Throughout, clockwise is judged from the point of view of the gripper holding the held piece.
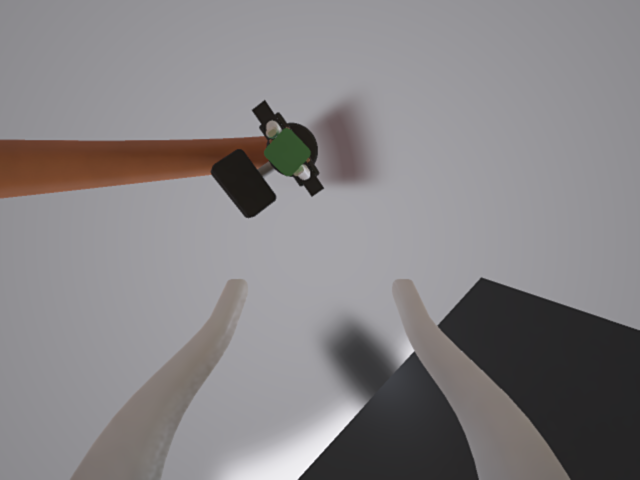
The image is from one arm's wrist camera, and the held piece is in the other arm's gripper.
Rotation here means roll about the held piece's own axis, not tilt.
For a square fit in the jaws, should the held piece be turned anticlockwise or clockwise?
Anticlockwise
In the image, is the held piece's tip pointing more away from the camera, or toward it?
Toward
